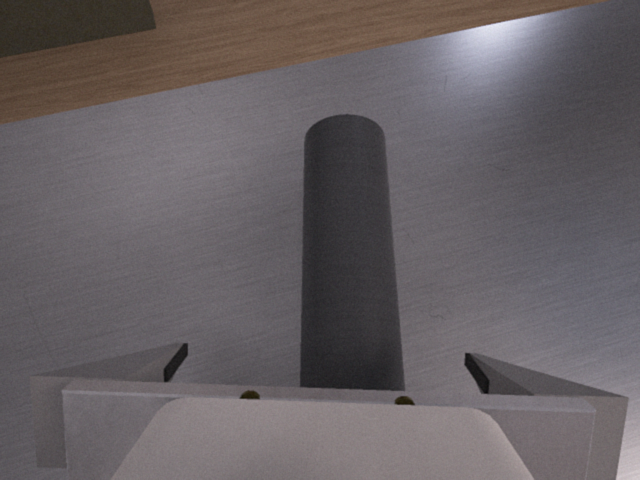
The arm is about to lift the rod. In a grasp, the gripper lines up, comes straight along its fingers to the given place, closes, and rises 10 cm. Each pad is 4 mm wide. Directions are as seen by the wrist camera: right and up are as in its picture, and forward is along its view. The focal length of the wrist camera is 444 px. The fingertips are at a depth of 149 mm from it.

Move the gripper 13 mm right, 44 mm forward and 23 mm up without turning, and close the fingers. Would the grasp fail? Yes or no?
No

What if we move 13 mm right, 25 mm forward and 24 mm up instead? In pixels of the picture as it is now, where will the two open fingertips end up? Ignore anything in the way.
(240, 271) and (477, 279)
